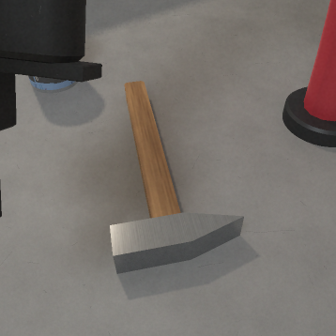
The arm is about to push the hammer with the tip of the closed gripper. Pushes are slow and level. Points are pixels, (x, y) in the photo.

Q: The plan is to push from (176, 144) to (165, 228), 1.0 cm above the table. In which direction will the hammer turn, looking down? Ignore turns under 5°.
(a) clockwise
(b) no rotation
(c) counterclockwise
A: c
